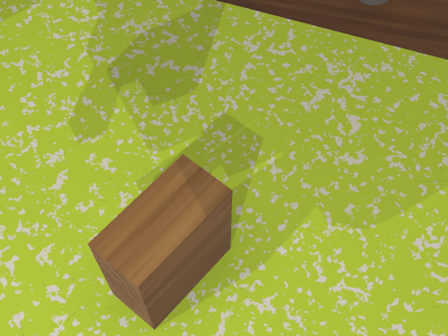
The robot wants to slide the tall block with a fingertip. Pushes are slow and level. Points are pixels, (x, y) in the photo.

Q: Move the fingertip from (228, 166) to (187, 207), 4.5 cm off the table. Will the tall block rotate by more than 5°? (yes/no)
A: no
